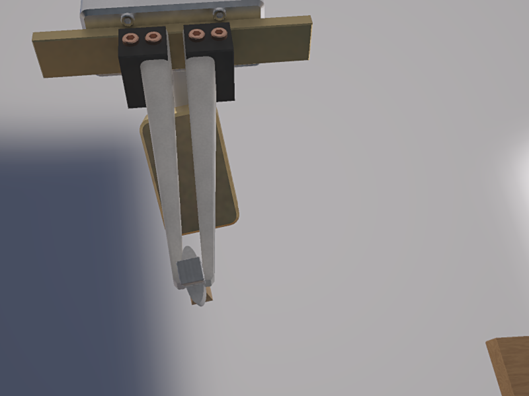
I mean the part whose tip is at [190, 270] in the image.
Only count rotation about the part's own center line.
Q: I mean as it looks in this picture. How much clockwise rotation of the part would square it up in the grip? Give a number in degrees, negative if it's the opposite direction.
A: 7

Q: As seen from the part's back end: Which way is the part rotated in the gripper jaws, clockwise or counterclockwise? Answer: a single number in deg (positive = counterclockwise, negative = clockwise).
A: -7

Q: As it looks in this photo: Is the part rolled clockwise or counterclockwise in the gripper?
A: Counterclockwise
